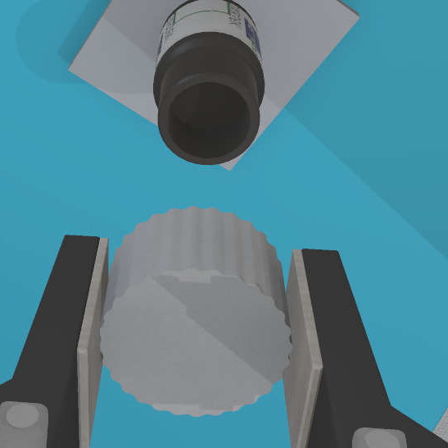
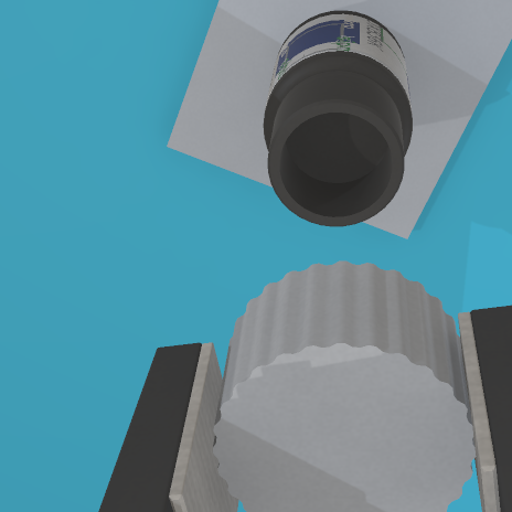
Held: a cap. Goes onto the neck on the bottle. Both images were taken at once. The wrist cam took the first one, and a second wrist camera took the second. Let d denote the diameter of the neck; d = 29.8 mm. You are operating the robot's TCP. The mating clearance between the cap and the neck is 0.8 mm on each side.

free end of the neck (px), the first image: [208, 121]
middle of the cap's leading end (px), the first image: [195, 280]
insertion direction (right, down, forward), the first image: [0.09, -0.57, 0.82]
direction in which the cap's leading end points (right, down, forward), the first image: [0.09, -0.54, 0.84]
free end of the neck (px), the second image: [335, 166]
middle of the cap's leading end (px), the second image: [344, 362]
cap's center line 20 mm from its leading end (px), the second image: [343, 445]
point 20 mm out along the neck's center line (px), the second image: [333, 205]
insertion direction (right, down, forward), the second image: [0.09, -0.51, 0.85]
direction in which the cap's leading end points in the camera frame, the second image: [0.09, -0.54, 0.84]
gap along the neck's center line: 76.9 mm
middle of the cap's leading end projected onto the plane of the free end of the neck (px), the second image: [348, 167]
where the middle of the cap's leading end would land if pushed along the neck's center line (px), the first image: [199, 118]

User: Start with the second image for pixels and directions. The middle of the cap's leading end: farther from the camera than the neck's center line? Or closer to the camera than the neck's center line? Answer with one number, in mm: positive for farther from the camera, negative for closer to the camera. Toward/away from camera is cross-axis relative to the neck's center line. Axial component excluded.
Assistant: 0.3

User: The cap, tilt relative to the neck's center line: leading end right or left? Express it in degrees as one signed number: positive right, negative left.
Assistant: 0

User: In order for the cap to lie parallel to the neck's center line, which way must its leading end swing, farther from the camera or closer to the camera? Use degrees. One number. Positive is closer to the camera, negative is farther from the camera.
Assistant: -2

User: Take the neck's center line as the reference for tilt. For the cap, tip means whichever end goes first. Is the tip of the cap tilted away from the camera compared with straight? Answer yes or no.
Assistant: no

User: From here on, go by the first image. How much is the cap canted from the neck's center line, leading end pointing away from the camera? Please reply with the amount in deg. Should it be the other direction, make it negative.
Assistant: 2
